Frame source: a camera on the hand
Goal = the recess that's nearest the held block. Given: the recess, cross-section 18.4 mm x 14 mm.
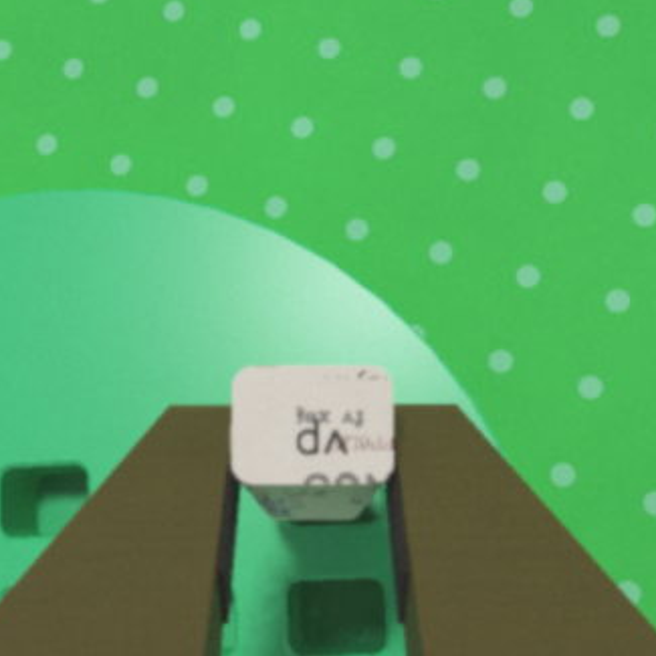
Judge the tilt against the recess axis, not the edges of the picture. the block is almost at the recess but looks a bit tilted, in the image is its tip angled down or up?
its tip is angled down.

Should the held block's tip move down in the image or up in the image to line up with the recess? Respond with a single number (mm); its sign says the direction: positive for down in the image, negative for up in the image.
0.4

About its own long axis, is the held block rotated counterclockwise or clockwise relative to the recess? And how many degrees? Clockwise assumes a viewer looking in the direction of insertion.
clockwise, 2 degrees

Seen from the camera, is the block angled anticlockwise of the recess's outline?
No

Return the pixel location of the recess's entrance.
(330, 487)

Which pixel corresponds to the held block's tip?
(312, 483)

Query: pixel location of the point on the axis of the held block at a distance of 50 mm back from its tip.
(312, 444)

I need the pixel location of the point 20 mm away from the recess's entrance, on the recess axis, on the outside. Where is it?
(316, 481)

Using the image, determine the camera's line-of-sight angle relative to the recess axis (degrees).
7 degrees

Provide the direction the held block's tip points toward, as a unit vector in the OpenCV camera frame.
[0.02, 0.14, 0.99]

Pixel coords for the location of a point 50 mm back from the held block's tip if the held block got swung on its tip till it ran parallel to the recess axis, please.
(261, 459)

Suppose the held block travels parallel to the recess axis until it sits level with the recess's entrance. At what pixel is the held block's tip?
(318, 485)

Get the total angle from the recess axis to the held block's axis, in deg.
8 degrees

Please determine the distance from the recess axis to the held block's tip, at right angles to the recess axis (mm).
2.3 mm
